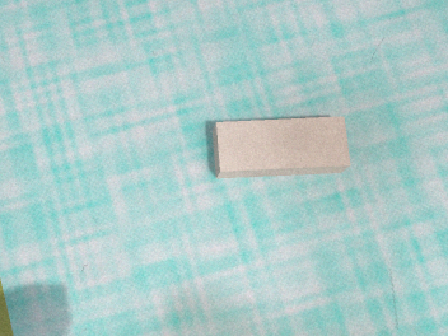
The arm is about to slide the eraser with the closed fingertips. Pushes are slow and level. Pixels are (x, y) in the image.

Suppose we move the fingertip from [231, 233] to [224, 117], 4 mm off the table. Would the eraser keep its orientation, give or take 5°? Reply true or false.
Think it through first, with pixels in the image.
In the image, it goes mostly up.
The center of mass is at [279, 147].
The push's line passes left of the center of mass.
Pushing up, left of the center of mass, turns it clockwise.
Answer: false
